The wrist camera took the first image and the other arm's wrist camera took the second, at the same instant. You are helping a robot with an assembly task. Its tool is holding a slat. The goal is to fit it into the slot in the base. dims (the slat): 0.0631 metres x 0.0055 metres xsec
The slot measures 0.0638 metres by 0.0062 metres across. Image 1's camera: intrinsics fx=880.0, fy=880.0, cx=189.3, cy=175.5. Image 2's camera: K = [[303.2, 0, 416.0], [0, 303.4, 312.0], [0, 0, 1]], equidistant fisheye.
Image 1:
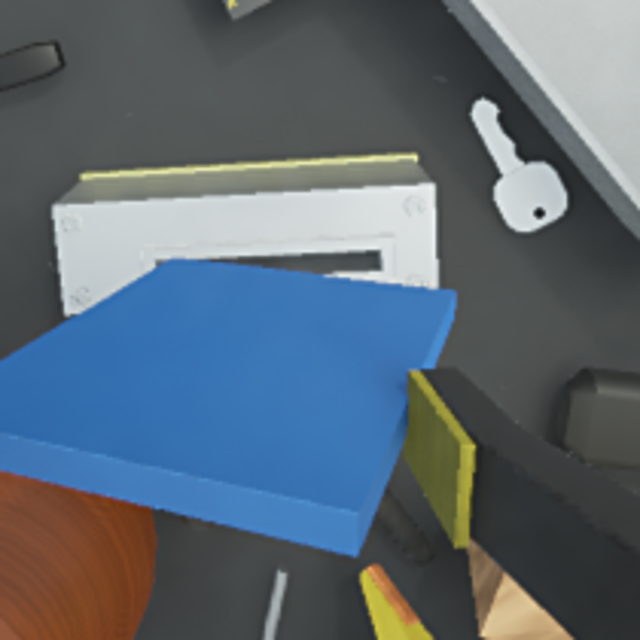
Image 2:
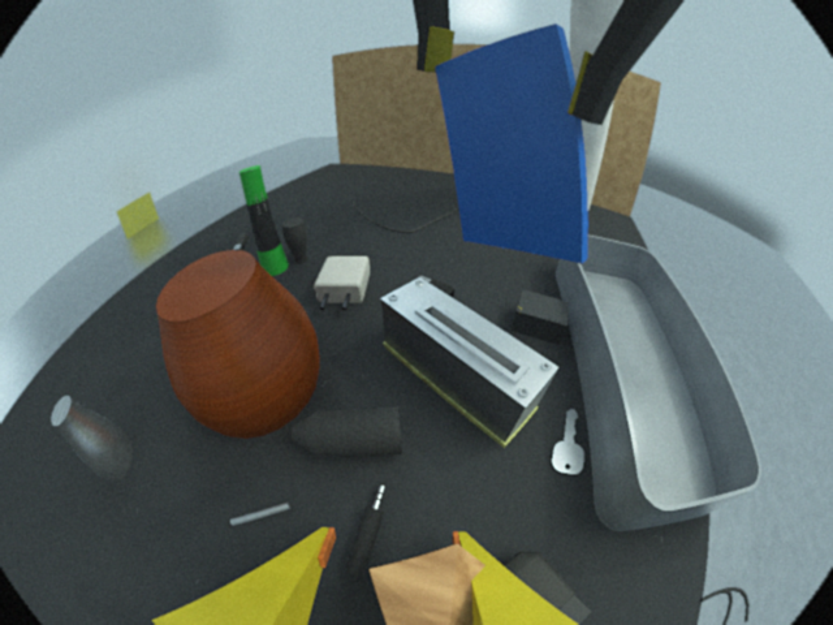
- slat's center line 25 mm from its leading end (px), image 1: (268, 321)
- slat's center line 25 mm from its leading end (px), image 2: (514, 191)
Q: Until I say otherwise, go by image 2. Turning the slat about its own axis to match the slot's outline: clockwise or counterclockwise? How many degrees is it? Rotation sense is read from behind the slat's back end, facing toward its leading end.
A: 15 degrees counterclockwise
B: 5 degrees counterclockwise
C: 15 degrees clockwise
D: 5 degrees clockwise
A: B
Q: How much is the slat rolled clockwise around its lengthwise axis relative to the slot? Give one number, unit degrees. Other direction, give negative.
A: +5
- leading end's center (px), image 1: (305, 284)
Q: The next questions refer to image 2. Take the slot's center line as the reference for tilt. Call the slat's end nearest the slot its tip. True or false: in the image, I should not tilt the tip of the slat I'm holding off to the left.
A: False
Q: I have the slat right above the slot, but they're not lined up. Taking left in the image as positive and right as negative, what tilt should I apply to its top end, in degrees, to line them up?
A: -14°
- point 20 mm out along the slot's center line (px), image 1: (264, 289)
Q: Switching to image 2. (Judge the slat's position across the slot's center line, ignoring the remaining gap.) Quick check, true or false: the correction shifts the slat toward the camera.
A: True
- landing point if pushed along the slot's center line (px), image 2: (497, 335)
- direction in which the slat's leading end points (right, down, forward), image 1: [0.40, -0.17, 0.90]
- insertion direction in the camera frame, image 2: [0.00, 0.75, 0.67]
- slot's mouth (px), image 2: (469, 336)
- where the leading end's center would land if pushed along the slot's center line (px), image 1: (301, 223)
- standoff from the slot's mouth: 54.2 mm
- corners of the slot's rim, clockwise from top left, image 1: (154, 261), (381, 250), (382, 271), (156, 281)
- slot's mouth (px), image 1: (266, 266)
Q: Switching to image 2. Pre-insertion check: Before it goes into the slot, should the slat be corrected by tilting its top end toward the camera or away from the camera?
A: Its top end should be tilted 10° toward the camera.
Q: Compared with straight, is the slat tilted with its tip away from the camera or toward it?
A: It's tilted with its tip toward the camera.
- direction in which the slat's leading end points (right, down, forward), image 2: [0.17, 0.87, 0.46]
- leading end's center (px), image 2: (518, 248)
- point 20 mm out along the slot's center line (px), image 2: (474, 308)
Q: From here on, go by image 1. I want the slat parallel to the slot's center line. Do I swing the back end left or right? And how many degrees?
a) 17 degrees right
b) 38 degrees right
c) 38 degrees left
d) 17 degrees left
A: a
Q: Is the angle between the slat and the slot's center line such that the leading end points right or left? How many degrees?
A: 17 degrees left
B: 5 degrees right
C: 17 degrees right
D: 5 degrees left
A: C
